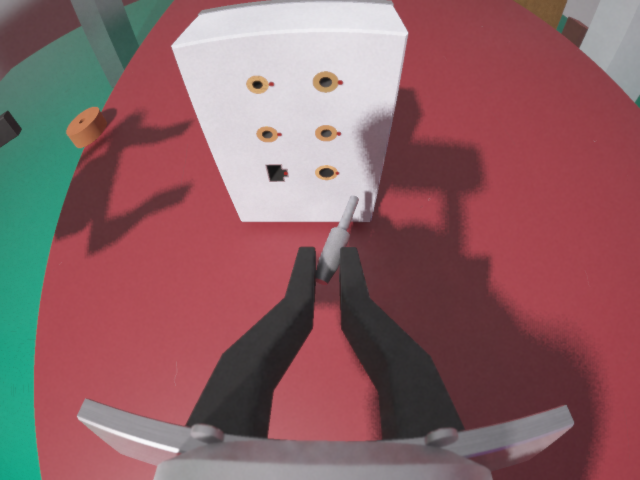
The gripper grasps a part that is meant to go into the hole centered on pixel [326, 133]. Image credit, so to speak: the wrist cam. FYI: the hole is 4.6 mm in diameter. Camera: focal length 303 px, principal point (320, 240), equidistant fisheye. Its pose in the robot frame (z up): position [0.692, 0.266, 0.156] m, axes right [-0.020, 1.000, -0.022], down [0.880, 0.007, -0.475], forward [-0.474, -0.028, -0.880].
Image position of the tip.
(354, 197)
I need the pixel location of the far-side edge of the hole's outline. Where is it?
(326, 137)
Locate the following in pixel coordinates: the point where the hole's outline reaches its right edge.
(331, 133)
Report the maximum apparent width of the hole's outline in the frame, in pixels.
11 px
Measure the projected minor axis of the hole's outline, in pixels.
8 px
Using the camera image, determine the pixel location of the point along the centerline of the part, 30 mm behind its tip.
(329, 260)
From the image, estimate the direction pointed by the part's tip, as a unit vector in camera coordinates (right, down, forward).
[0.36, -0.83, 0.43]
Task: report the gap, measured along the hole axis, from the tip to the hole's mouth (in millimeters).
19 mm
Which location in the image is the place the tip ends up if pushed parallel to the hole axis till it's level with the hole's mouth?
(352, 163)
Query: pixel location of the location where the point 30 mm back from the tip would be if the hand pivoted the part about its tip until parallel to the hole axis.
(358, 264)
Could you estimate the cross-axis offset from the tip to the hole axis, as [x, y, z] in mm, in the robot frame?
[0.0, -11.9, 18.1]
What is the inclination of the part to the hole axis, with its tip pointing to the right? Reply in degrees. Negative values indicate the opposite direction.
20.1
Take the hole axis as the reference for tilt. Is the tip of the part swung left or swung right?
It's swung right.
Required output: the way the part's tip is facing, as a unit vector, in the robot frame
[-0.94, 0.34, 0.01]
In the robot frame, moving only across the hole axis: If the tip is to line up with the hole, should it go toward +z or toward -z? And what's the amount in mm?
+z, 18 mm
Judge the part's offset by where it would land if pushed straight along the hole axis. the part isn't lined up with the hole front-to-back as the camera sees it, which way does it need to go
forward, toward the camera
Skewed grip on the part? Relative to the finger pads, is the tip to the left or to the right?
right
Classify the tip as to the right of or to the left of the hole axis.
right
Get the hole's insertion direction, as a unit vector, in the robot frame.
[-1.00, 0.00, 0.00]
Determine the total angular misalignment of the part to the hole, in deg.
20.1°
